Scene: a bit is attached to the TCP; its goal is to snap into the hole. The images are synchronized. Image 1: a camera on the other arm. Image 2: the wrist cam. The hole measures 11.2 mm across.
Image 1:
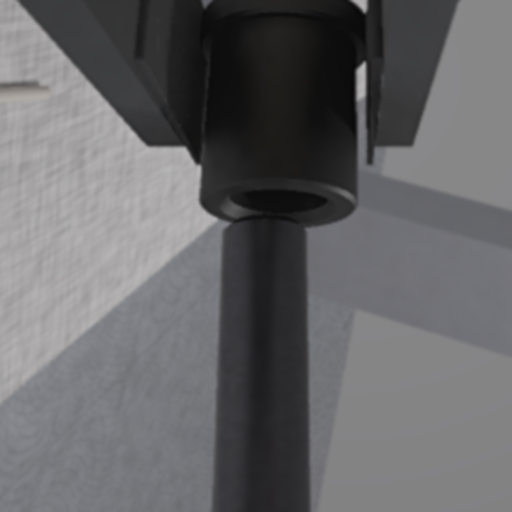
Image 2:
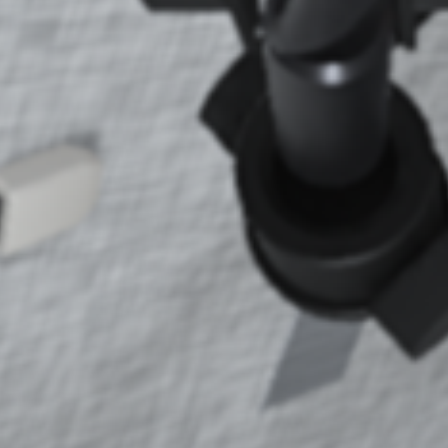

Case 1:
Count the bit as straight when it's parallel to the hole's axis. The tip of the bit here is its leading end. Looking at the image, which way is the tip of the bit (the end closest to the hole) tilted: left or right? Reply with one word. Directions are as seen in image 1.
left
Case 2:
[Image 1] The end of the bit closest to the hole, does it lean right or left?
It leans left.
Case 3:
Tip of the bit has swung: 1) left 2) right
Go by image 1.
1
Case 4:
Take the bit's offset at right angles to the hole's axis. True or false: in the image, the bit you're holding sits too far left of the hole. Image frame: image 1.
True
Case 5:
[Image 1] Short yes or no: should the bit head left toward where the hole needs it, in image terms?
No
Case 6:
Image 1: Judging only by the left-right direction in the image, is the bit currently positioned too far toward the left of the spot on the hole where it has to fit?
Yes
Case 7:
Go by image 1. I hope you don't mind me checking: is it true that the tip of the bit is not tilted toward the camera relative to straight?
Yes
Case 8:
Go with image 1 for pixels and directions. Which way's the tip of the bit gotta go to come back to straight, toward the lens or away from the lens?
Toward
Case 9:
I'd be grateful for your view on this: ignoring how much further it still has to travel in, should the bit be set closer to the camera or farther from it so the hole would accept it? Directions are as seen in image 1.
farther
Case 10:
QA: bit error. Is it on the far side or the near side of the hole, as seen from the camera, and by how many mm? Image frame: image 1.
Near side, 1 mm
